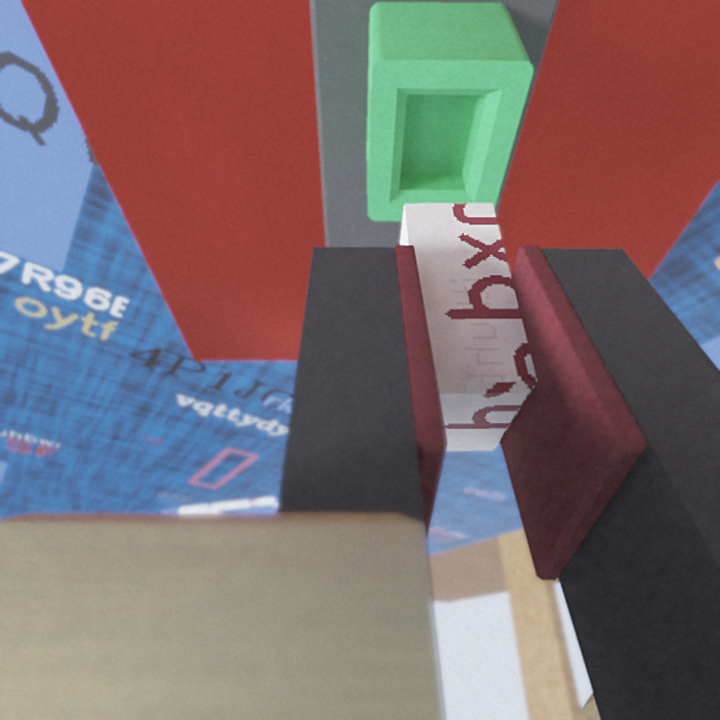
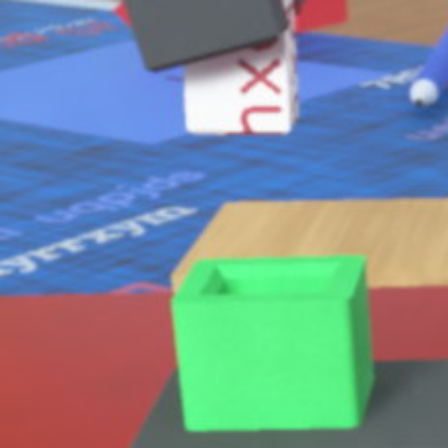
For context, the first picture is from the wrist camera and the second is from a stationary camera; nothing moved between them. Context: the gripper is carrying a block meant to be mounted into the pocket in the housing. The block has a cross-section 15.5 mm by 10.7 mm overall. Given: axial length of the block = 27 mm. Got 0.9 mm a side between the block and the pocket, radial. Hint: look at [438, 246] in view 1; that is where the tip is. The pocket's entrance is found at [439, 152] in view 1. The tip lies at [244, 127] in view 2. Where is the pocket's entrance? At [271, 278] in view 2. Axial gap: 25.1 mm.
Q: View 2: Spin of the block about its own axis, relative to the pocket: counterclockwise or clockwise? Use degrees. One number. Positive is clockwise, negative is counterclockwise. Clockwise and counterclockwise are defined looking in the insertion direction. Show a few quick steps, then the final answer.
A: Across its tip, its midline runs from [199, 127] to [288, 127]
Matched to the pocket, that would run from [199, 127] to [288, 127]
So it's rolled about 0°
Answer: 0
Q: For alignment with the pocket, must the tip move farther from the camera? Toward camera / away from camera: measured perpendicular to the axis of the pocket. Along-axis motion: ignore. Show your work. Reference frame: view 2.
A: View 2: tip at [244, 127], pocket at [271, 278]
View 1: tip at [438, 246], pocket at [439, 152]
Let g be the gap along the axis, d the offset away from view 2's camera, and s the offset to the right in view 2
s ≈ -2.1 mm
In view 2 it looks 23.3 mm out along the axis: 0.96 g + 0.29 d = 23.3
In view 1 it looks -2.3 mm across the axis (right is positive): 0.99 d - 0.12 s = -2.3
Solving: g = 25.0 mm, d = -2.6 mm
Answer: yes
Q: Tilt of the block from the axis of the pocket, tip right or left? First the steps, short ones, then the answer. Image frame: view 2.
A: Tip at [244, 127]
10 mm back along its center line: [240, 61]
If it were straight, that would be at [238, 61]
The difference has a component of 2.5 px right
At about 6.61 px/mm, that's 2.5 / 6.61 = 0.4 mm
Its tail end leans asin(0.4 / 10) = 2° that way, so its tip points left
Answer: left
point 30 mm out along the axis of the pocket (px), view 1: [461, 281]
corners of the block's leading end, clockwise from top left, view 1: [409, 204], [483, 204], [462, 281], [400, 281]
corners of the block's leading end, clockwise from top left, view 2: [204, 120], [293, 121], [284, 134], [193, 133]
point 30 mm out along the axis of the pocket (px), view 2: [254, 91]
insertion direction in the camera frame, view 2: [0.04, 0.90, 0.43]
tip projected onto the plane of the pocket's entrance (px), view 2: [258, 284]
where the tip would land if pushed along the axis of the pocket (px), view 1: [424, 143]
